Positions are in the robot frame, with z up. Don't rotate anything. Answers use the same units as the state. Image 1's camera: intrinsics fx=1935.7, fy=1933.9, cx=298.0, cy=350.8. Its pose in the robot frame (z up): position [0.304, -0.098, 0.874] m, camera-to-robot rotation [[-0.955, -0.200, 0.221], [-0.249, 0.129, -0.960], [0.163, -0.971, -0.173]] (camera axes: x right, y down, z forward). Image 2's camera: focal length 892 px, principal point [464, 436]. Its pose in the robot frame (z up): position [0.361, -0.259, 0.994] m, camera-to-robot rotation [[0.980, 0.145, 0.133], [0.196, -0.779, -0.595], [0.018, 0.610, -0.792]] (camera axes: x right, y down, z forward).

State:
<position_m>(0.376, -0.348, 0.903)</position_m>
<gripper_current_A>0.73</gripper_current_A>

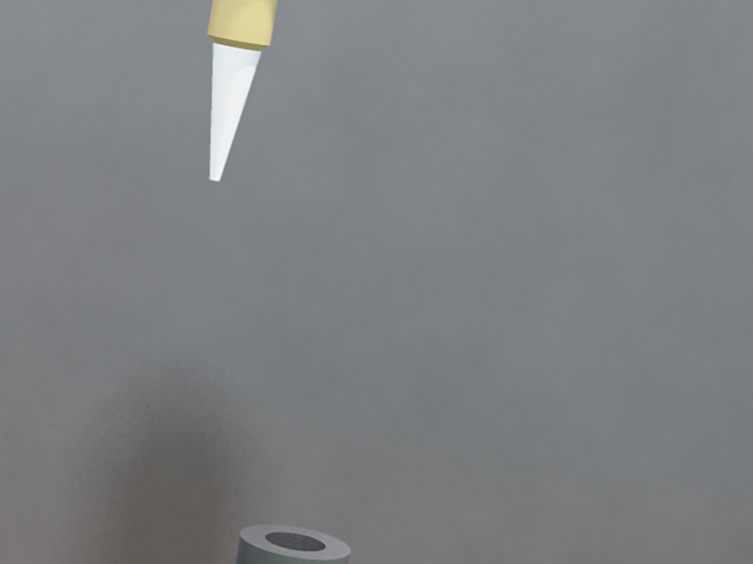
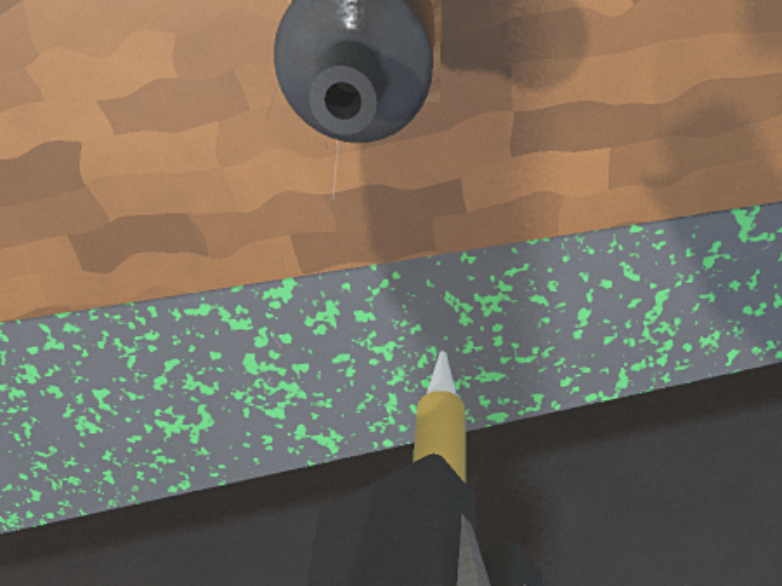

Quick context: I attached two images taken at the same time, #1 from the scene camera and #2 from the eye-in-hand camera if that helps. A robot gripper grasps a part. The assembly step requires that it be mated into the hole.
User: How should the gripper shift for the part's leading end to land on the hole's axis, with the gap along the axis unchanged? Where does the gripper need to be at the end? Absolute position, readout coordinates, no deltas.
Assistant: (0.350, -0.317, 0.903)
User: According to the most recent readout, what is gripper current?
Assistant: 0.73 A
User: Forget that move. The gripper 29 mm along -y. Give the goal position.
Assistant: (0.376, -0.377, 0.903)
